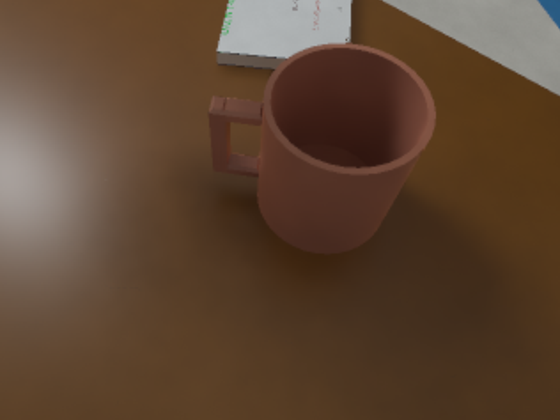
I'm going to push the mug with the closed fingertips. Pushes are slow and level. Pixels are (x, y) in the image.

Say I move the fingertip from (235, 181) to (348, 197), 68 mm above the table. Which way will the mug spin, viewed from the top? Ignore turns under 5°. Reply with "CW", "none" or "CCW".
CCW
